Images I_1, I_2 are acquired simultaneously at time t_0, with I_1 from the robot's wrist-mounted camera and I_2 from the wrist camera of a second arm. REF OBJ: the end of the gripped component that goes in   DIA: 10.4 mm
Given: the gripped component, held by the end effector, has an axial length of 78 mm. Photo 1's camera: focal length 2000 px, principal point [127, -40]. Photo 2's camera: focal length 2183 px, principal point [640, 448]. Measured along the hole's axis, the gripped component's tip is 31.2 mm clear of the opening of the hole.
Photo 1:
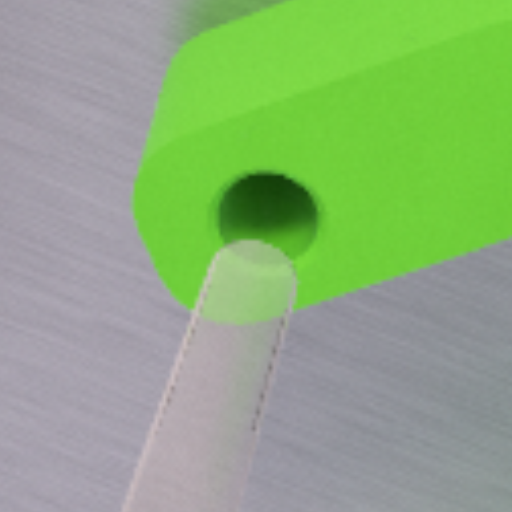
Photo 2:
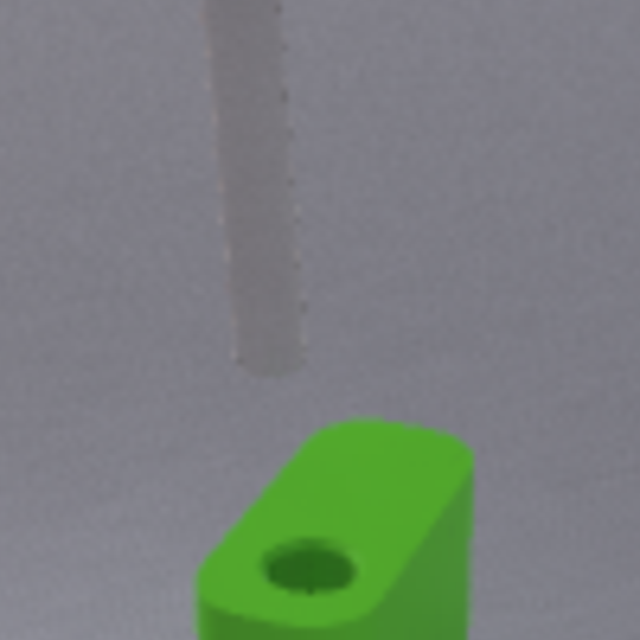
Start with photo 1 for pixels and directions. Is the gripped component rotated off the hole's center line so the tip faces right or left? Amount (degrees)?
right, 4.6°
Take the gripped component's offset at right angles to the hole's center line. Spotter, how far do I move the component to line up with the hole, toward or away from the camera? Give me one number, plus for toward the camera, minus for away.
-8.3 mm
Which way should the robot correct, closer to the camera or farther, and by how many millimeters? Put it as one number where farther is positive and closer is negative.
+8.3 mm
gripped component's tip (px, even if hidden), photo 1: [253, 276]
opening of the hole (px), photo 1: [267, 223]
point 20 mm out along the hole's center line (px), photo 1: [258, 295]
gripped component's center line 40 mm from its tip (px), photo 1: [194, 465]
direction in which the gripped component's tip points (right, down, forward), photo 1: [0.20, -0.31, 0.93]
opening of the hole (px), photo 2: [312, 565]
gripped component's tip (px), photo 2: [271, 362]
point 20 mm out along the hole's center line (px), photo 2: [311, 449]
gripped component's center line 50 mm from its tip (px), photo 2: [244, 40]
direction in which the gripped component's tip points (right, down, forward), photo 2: [-0.02, 0.84, 0.54]
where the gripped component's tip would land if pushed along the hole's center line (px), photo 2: [274, 544]
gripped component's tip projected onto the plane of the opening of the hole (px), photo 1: [268, 165]
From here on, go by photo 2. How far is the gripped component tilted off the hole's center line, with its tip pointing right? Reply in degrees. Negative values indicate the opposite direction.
3.4
